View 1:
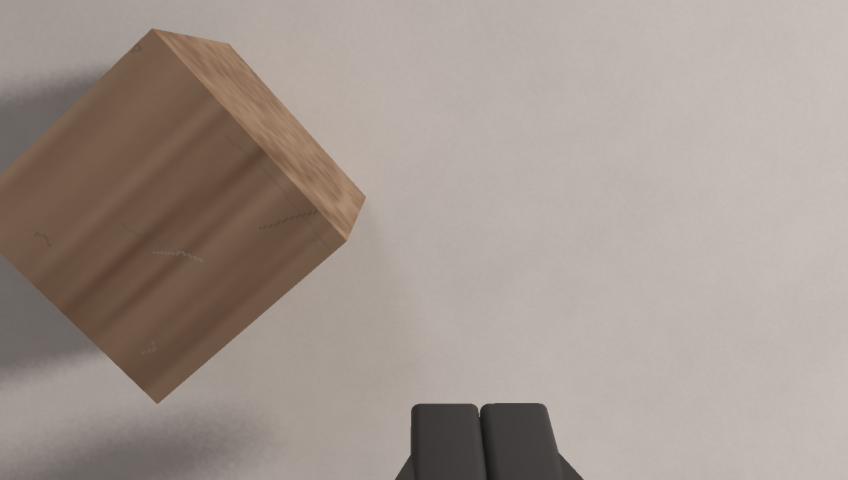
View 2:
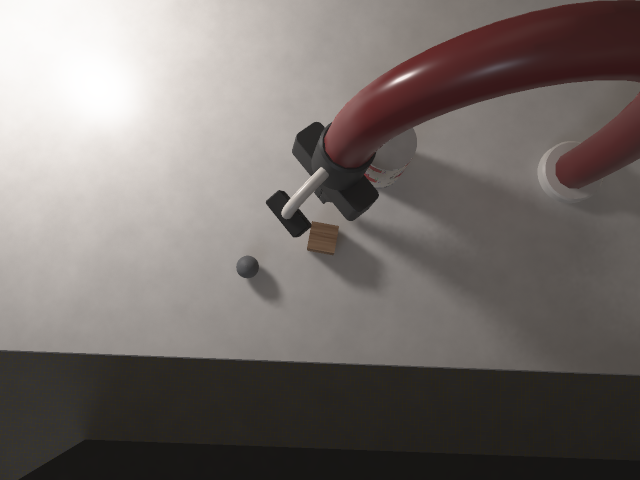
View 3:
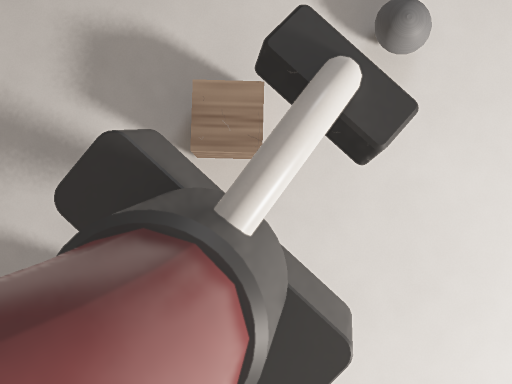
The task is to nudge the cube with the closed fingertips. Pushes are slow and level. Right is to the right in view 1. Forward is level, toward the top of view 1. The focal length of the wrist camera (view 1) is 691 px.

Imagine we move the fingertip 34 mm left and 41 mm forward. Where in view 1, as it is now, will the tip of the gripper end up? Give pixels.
(259, 181)

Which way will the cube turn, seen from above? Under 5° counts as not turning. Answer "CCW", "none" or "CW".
CCW

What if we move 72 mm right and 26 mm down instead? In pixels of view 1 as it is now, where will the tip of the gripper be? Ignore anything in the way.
(822, 362)

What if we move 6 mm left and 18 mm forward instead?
(440, 323)
